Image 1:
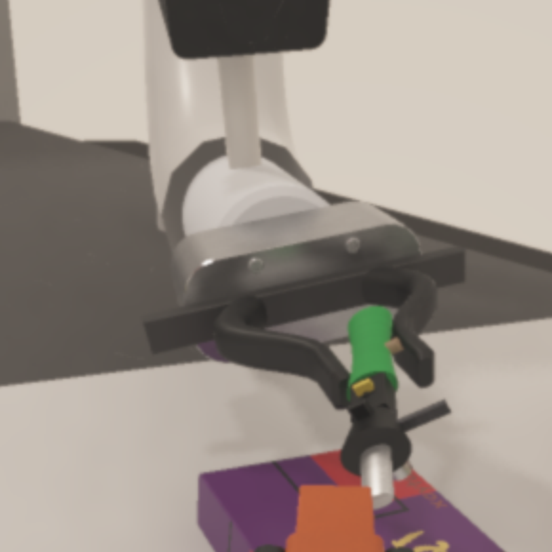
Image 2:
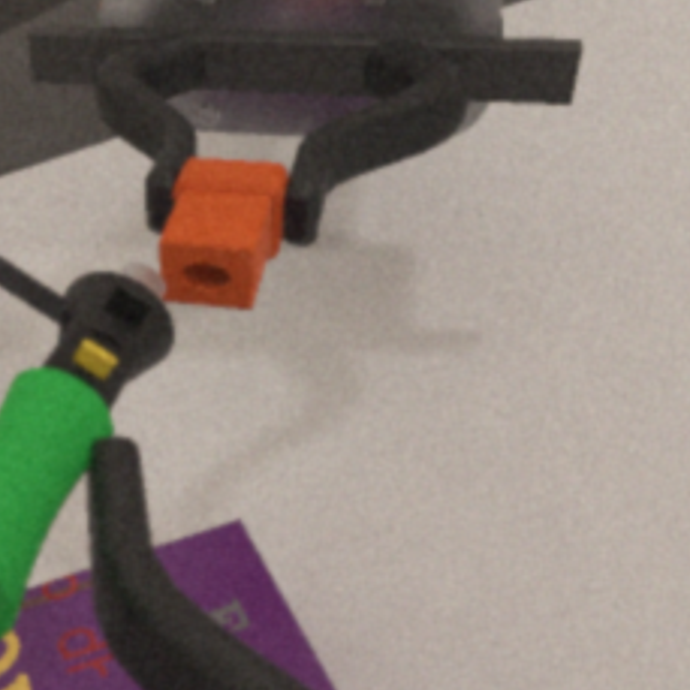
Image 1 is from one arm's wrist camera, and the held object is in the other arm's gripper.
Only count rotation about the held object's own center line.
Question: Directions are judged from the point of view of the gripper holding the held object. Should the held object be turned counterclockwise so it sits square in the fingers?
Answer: Yes
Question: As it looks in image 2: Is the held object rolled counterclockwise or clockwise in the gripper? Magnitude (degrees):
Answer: Clockwise, 25.4 degrees
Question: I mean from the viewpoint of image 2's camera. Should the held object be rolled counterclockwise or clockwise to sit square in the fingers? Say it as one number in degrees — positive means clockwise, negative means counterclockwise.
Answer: -25.4
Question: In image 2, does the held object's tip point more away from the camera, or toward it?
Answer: Away
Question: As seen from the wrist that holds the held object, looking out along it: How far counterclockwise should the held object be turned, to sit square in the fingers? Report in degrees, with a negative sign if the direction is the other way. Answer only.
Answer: 25.4
